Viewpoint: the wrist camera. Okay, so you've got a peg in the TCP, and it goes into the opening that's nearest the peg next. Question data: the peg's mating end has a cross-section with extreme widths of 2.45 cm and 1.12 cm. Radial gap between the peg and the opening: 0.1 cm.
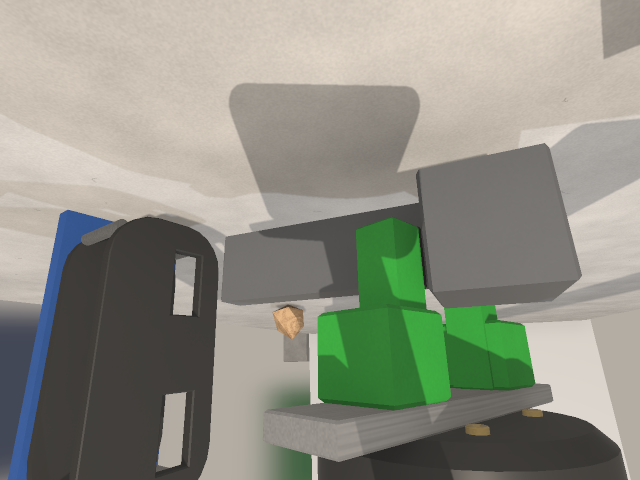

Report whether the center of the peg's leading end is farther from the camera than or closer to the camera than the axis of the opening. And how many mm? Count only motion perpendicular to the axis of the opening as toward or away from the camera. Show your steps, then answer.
Tip at [230, 271], opening at [187, 283]
Gap along the axis ≈ 28.4 mm
Pushed straight in, it lands at [184, 281]
Its miss has a component of 3.3 px closer to the camera
Scale that way ≈ 2.03 px/mm
Offset = 3.3 / 2.03 = 1.6 mm
Answer: Closer, 1.6 mm
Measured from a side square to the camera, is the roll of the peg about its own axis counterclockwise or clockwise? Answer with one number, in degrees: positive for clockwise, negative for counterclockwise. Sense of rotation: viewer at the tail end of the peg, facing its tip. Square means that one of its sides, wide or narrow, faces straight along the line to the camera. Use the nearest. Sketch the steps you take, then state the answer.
Across its tip, its midline runs from [228, 300] to [232, 244]
Square to the camera, that would run from [233, 300] to [227, 243]
So it's rolled about 17° clockwise
Answer: 17
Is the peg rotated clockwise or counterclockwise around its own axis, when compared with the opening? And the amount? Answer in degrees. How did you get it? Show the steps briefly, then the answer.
Across its tip, its midline runs from [228, 300] to [232, 244]
Matched to the opening, that would run from [229, 300] to [231, 243]
So it's rolled about 1° clockwise
Answer: Clockwise, 1 degree
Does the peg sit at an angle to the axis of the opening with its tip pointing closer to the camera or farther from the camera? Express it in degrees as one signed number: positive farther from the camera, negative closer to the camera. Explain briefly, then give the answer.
If it were straight, the peg would be seen about 43° from end-on
It's seen about 54° from end-on
Its tail end leans 54 - 43 = 11° farther from the camera, so its tip points closer to the camera
Answer: -11
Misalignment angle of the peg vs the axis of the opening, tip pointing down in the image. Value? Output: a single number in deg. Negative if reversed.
-4
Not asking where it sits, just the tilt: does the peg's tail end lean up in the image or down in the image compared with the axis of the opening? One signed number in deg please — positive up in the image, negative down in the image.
-4
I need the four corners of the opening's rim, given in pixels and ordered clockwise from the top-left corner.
[176, 250], [202, 256], [198, 315], [171, 313]
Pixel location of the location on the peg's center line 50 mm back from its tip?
[356, 255]
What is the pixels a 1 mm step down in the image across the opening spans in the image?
2.3
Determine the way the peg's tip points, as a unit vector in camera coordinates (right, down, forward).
[-0.92, 0.14, 0.37]
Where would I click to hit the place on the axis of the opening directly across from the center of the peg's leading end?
[234, 273]
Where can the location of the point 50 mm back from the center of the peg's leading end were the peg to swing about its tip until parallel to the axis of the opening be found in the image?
[343, 247]
